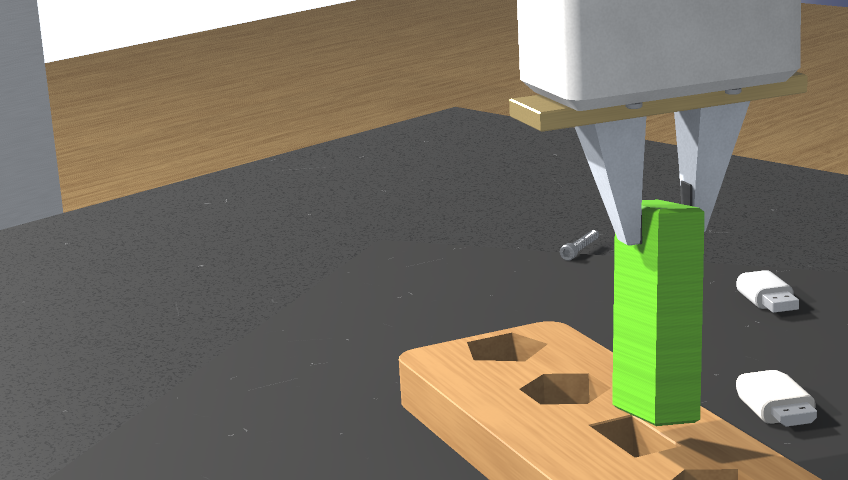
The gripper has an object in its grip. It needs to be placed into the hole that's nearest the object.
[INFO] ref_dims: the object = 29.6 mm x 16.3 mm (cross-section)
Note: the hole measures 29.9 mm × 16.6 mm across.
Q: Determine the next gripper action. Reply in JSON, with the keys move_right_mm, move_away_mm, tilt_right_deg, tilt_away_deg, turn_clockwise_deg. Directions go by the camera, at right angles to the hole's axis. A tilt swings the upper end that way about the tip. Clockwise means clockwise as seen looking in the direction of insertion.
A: {"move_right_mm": -7.2, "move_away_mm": 11.1, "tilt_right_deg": -2, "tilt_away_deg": -10, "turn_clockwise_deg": -3}

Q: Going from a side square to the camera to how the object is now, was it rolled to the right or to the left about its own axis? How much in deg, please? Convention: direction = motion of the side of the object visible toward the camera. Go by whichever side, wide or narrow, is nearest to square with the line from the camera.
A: right, 28°

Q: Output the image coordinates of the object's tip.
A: (655, 415)

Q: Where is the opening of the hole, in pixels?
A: (633, 435)

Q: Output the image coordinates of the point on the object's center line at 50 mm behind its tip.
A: (658, 263)

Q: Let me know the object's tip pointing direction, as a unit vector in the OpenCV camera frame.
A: [0.00, 0.99, 0.12]

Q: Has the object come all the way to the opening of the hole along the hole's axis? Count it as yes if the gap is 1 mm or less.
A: no

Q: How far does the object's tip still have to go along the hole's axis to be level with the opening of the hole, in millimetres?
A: 11.9 mm

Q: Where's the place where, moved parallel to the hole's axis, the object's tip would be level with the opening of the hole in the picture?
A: (655, 449)
